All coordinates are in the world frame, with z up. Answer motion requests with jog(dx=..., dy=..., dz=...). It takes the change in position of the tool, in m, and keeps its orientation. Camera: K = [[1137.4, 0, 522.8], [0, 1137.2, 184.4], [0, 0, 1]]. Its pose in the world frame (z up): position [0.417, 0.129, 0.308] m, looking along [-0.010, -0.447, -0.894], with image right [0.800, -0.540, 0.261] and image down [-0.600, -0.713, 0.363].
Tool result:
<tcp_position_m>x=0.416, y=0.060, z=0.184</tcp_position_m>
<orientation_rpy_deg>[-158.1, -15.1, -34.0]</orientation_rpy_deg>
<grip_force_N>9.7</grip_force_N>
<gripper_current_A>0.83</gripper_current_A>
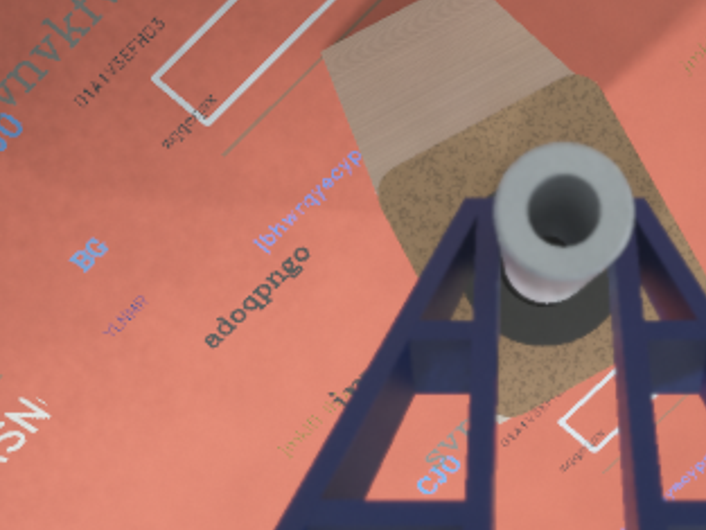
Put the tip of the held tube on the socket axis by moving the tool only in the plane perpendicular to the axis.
jog(dx=0.000, dy=0.001, dz=0.000)
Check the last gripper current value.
0.83 A
